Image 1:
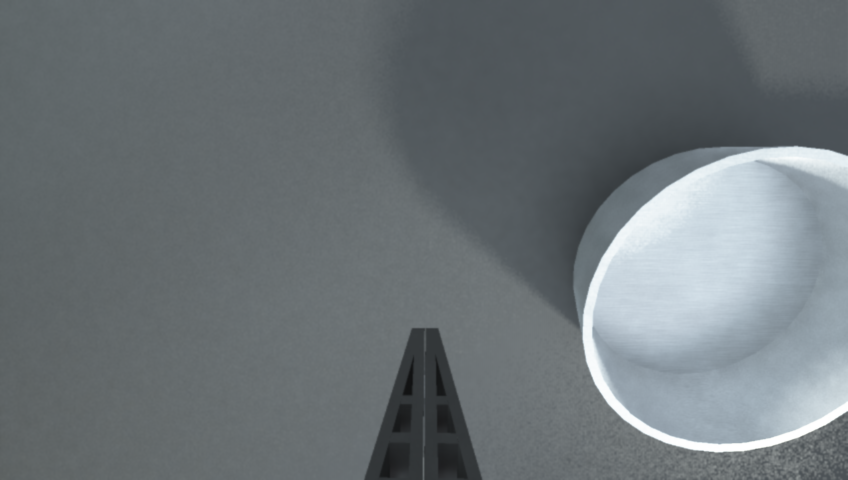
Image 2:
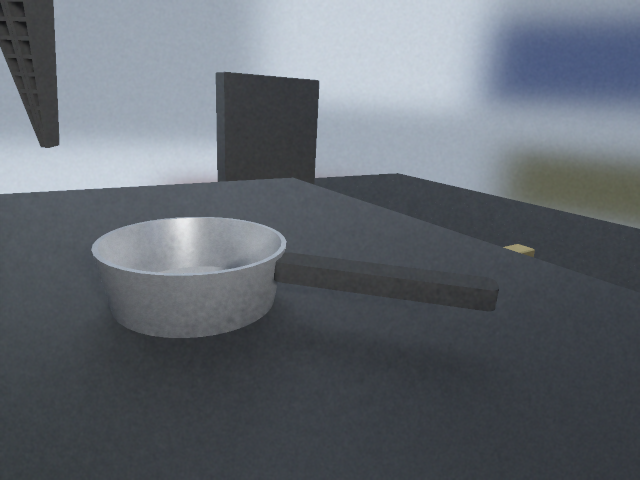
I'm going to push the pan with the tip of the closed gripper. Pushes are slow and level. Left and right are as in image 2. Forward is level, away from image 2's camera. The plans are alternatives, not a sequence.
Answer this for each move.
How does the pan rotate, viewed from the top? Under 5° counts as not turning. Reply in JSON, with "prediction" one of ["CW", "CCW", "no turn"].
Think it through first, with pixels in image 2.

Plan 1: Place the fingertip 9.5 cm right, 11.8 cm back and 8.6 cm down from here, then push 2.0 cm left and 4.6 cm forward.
Center of mass: (211, 279)
Path: (116, 329) to (117, 294)
Looking along the push, its line passes 6.2 cm left of the center of mass.
Pushing on the left turns it clockwise.
Answer: {"prediction": "CW"}

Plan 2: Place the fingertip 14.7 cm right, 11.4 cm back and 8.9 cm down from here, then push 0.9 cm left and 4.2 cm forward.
Center of mass: (211, 279)
Path: (210, 336) to (212, 302)
Looking along the push, its line passes 0.1 cm right of the center of mass.
That leaves almost no lever to turn it.
Answer: {"prediction": "no turn"}
